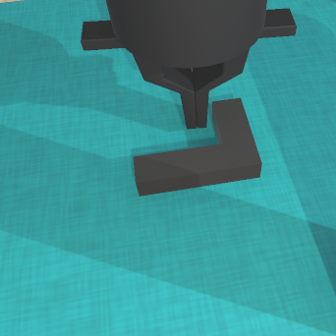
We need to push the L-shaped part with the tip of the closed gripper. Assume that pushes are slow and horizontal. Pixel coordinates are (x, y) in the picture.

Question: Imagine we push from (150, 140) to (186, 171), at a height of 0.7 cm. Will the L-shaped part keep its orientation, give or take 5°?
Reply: No
